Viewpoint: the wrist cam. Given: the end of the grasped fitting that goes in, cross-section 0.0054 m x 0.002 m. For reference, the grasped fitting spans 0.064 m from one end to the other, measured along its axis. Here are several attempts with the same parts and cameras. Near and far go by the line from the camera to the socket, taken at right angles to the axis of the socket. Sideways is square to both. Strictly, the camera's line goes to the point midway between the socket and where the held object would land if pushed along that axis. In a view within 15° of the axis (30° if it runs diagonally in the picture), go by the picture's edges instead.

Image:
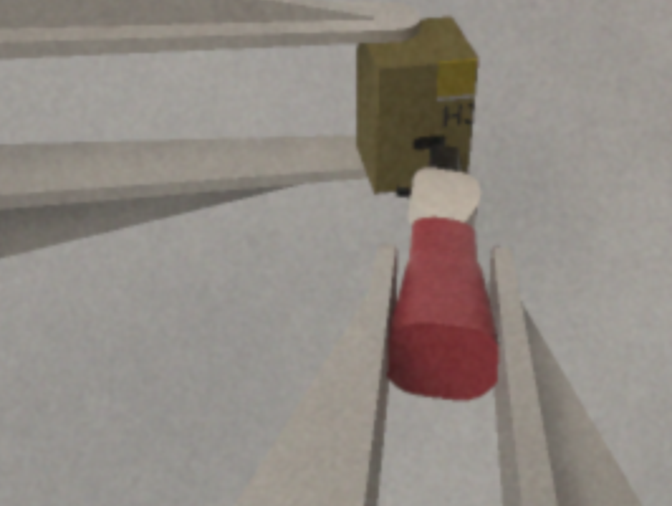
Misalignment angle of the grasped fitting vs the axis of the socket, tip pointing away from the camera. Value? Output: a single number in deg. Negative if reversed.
19

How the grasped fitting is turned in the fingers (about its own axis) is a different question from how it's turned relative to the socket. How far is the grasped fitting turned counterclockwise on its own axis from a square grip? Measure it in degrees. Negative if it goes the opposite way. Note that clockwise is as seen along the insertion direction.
-7

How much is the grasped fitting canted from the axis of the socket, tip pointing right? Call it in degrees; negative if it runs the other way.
10

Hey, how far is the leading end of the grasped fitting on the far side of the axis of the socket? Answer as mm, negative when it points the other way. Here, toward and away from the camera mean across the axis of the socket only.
2.3
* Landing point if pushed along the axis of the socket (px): (443, 147)
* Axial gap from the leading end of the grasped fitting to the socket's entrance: 1.0 mm

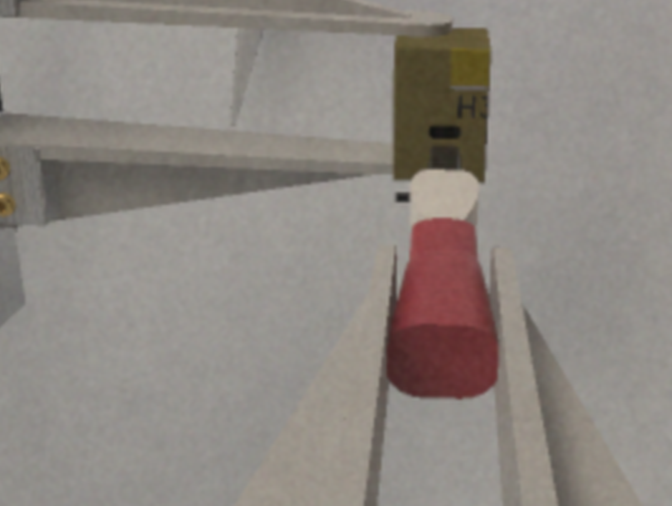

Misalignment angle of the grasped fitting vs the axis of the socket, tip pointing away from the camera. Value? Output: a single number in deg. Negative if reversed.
0

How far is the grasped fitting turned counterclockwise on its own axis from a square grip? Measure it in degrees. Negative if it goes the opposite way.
0

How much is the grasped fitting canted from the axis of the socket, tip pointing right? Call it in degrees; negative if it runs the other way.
0

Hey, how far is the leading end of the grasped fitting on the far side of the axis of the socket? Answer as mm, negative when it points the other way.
0.0
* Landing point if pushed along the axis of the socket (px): (445, 132)
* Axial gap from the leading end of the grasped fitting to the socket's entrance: 9.3 mm

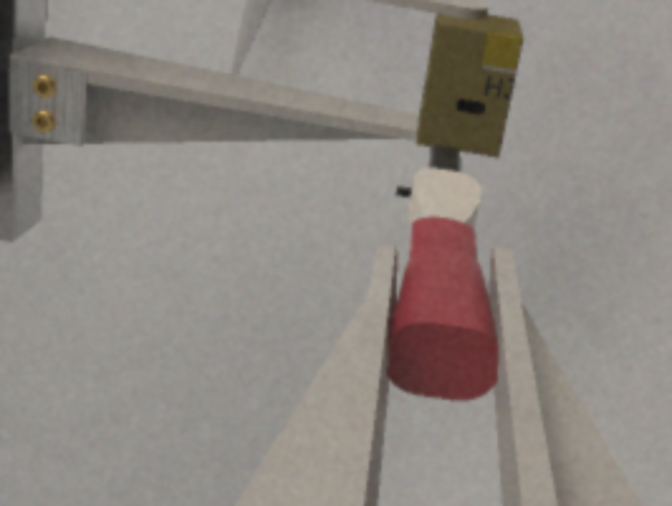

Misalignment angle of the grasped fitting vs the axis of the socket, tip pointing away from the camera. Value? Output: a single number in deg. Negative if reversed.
0

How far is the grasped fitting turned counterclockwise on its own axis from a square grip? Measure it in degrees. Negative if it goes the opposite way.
-8

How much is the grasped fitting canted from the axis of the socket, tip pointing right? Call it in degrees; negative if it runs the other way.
0

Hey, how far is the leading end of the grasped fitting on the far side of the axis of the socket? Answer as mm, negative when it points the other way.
-1.1
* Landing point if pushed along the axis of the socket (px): (445, 102)
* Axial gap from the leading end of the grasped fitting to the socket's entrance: 26.8 mm

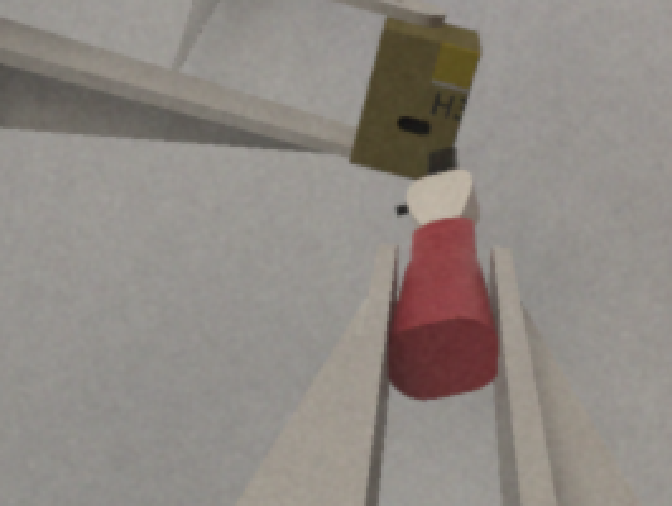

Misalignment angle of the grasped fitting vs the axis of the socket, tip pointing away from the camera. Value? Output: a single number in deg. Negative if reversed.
0

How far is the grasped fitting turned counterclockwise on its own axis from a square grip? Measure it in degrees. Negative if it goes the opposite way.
16

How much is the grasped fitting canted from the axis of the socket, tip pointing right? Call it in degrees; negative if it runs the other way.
0

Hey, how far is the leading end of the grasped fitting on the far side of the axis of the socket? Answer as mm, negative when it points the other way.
3.8
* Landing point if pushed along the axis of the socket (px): (443, 147)
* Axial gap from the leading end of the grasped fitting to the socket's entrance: 3.2 mm

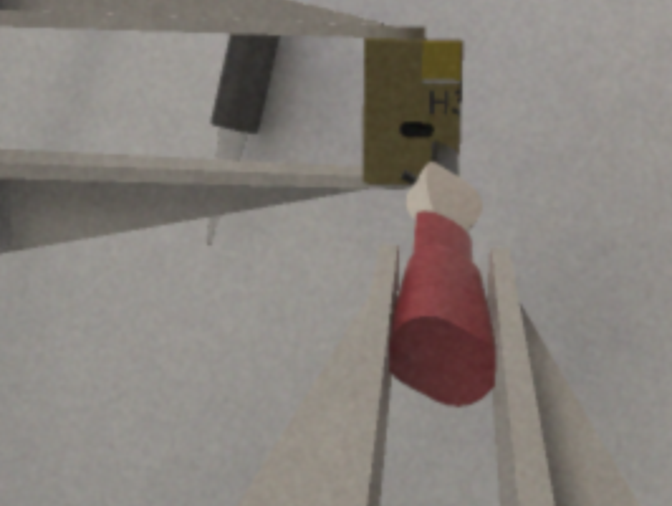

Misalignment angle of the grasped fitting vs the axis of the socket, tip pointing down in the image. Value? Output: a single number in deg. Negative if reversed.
-13

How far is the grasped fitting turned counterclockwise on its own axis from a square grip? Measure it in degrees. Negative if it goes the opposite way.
-31

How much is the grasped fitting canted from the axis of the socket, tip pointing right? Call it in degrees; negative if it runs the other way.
1

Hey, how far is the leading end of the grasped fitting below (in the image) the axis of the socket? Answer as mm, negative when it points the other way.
3.2
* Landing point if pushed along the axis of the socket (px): (444, 147)

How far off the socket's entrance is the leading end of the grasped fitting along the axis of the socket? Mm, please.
Can't tell exactly when looking along the axis: about 0 to 7 mm. A side view would settle it.

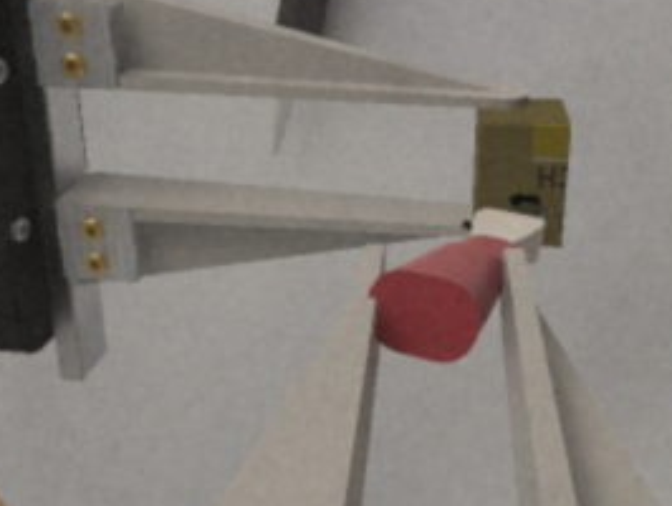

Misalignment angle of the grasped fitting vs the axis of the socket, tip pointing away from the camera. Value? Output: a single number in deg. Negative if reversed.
17

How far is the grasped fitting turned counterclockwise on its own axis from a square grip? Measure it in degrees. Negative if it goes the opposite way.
-7

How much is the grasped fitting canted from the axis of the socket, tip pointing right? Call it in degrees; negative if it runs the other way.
13

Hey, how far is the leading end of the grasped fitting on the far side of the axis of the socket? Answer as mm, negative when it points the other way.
-5.6
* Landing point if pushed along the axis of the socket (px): (527, 173)
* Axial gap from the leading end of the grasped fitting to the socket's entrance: 16.6 mm
